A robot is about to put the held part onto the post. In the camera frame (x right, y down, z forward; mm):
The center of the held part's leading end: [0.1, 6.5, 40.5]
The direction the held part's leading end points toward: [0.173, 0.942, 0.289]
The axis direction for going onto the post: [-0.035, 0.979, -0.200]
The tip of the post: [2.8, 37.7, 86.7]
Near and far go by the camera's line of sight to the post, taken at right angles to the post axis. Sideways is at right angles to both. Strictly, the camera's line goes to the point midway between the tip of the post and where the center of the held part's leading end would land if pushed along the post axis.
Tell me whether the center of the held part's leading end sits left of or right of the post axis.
Left
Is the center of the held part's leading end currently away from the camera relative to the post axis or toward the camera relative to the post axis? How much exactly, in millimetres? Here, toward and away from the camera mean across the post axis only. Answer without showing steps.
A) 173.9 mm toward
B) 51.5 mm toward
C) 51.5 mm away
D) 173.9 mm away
B
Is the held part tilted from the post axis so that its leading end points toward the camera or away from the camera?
Away
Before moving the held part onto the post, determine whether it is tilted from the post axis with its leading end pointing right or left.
Right
